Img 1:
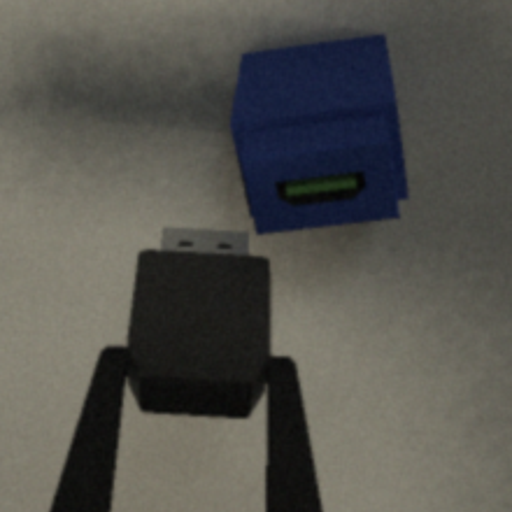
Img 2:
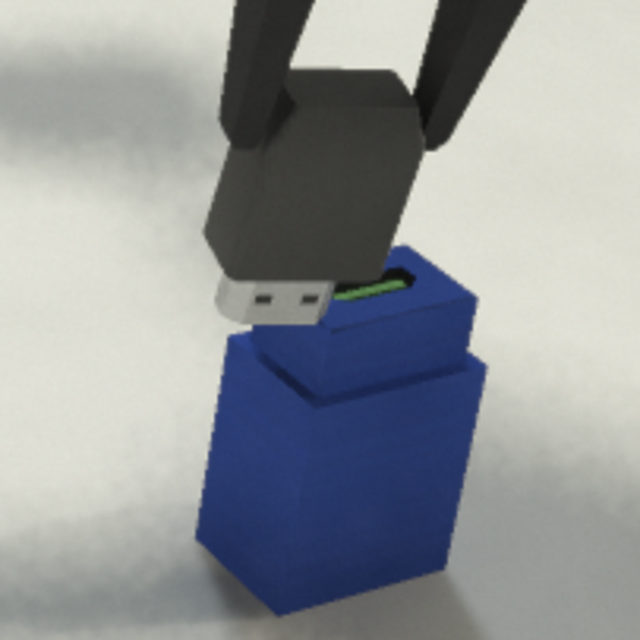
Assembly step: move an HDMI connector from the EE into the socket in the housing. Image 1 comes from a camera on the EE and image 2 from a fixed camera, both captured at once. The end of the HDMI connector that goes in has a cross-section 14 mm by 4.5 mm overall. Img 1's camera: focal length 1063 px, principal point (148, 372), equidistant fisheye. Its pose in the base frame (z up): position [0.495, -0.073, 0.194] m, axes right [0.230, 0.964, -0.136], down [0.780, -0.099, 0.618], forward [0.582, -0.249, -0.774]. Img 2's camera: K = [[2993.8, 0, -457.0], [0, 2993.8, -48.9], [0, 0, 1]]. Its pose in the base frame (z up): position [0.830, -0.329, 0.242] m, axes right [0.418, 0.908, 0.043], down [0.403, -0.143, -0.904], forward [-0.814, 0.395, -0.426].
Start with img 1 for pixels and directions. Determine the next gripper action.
Tilt the HDMI connector's back end 4° left and 8° to the near side, pivoting on its tip. Turn it 15° counterclockwise, as seen from its back end. Shift the HDMI connector 18.0 mm right and 9.7 mm to the near side. Then slide it straight in.
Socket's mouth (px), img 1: (321, 189)
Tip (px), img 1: (205, 239)
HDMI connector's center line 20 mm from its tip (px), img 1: (200, 323)
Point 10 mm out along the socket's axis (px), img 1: (321, 220)
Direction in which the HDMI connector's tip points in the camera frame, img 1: [0.08, -0.73, 0.68]
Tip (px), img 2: (271, 314)
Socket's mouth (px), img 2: (369, 285)
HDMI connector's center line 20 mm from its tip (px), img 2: (313, 187)
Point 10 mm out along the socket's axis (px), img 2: (382, 218)
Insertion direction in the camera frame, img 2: [-0.04, 0.90, 0.43]
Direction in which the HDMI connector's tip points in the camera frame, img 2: [-0.13, 0.84, 0.53]
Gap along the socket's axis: 2.9 mm
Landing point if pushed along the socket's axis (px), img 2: (267, 333)
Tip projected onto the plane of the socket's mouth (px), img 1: (206, 230)
